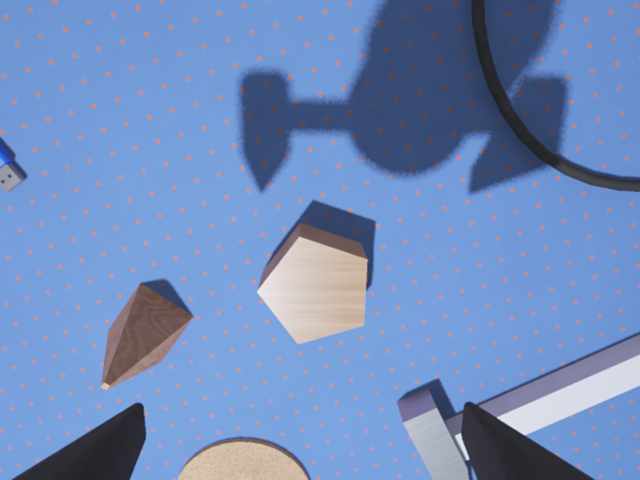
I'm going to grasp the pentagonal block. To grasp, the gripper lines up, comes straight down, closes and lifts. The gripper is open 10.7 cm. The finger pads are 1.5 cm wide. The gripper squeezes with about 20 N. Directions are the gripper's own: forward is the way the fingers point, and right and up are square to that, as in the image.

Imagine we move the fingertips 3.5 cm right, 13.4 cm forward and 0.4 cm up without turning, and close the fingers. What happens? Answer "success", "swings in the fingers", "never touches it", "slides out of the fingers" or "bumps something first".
bumps something first

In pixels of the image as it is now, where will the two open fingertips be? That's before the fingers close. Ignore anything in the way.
(274, 277) and (451, 277)
